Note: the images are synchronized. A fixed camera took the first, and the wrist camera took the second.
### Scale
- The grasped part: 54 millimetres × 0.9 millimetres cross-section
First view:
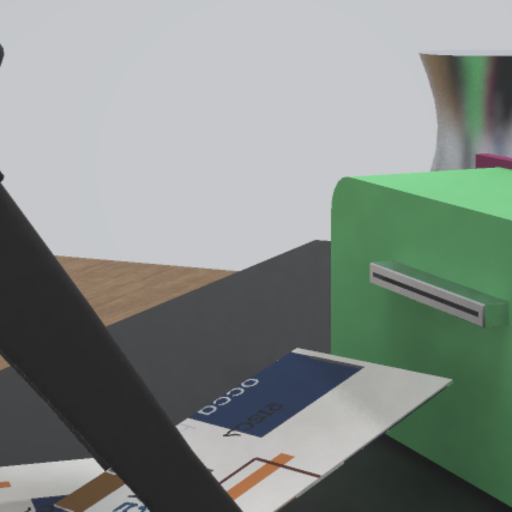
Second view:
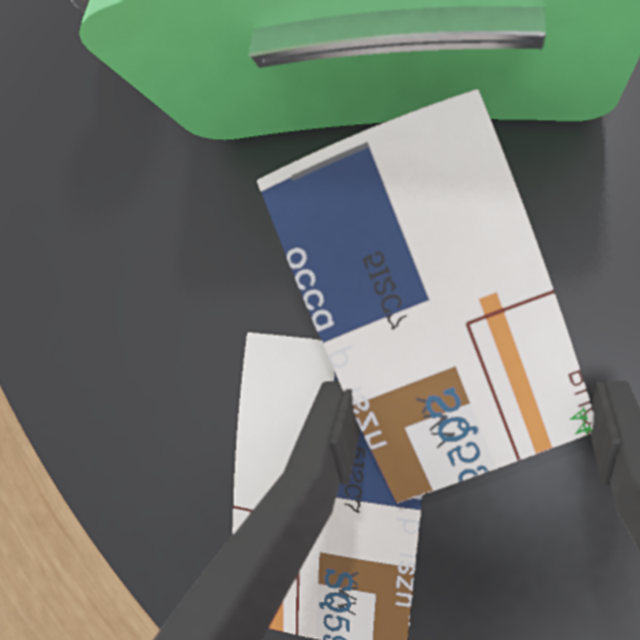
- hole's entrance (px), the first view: (422, 293)
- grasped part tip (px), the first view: (371, 364)
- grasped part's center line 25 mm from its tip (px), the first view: (307, 408)
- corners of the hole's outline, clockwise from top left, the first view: (374, 272), (476, 311), (476, 316), (374, 277)
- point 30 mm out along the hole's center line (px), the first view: (316, 303)
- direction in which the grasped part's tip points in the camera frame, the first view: [0.68, -0.36, 0.64]
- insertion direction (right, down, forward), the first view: [0.92, -0.05, 0.40]
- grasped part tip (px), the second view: (364, 131)
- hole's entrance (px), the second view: (392, 44)
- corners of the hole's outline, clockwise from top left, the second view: (266, 58), (528, 40), (527, 43), (268, 61)
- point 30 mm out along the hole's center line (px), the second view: (384, 180)
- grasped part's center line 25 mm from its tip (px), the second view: (403, 231)
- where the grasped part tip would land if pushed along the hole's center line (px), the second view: (366, 95)
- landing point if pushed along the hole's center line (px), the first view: (404, 360)
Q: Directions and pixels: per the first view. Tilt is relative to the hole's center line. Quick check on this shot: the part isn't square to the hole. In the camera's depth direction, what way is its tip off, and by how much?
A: Away from the camera, 16°
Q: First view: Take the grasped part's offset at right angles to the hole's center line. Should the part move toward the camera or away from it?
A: toward
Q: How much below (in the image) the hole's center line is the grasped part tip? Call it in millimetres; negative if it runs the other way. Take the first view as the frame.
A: 17
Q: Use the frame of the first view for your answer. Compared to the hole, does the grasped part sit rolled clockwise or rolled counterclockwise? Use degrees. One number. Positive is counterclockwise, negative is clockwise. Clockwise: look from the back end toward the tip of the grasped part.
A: -1
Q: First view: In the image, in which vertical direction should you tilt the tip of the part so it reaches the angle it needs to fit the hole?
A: Down
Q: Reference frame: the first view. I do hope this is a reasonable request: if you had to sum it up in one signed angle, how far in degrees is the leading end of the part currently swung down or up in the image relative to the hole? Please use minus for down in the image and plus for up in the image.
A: +21°
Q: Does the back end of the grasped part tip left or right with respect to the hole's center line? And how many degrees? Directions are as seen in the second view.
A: 23 degrees right
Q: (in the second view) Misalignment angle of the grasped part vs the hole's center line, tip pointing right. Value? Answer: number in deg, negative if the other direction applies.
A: -23
